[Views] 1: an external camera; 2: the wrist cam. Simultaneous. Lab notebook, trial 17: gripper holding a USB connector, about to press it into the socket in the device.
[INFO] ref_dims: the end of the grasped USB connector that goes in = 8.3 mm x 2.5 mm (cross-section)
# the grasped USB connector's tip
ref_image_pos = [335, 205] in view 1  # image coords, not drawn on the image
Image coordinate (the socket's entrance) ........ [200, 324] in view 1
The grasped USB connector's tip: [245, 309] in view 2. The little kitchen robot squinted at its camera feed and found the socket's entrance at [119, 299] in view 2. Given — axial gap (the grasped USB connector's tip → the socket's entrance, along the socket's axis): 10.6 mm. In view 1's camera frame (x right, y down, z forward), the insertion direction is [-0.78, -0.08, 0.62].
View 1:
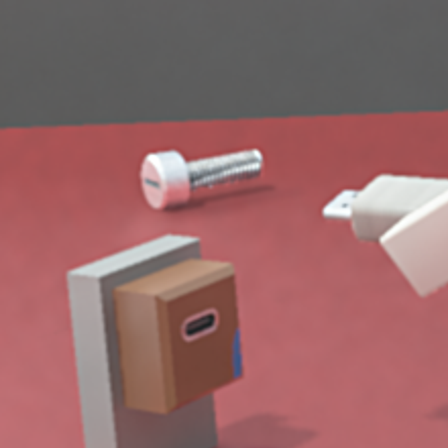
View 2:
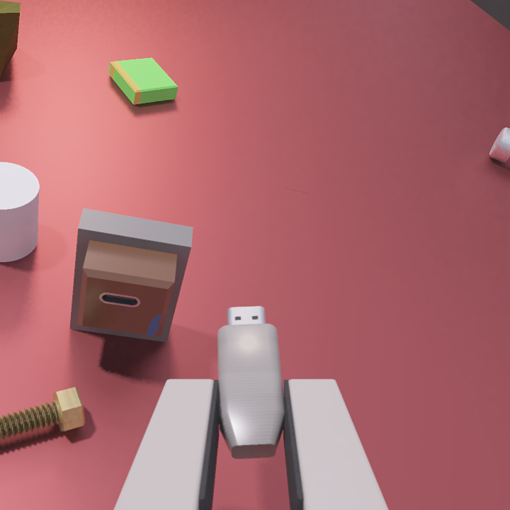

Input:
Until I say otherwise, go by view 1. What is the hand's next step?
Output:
Tilt the USB connector's back end 2 degrees nearer to the camera, pivoting on its tip. Turn it 14 degrees clockwise, as seen from its back end. Move the USB connector 23.1 mm toward the bottom of the picture and 21.0 mm nearer to the camera. Then guide it straight in.
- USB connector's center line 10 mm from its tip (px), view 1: [383, 209]
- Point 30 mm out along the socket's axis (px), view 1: [343, 344]
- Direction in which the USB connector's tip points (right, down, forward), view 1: [-0.81, -0.08, 0.59]
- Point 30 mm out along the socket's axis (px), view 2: [100, 410]
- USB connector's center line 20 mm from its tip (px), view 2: [250, 388]
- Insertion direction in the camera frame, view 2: [-0.01, -0.70, 0.71]
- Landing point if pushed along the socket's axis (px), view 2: [245, 274]
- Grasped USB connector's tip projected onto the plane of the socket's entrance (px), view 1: [287, 201]
